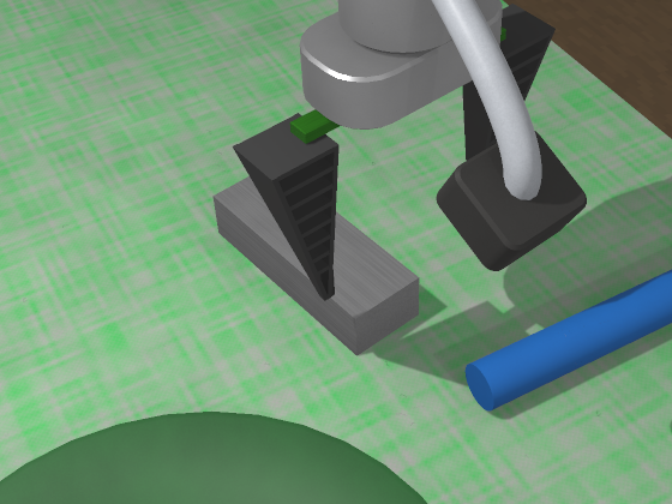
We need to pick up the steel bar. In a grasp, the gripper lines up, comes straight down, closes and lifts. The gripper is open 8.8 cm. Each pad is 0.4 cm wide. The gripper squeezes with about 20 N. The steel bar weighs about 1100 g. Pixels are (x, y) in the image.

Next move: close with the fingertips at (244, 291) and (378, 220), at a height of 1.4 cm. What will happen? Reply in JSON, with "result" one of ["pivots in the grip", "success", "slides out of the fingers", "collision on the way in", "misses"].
{"result": "success"}
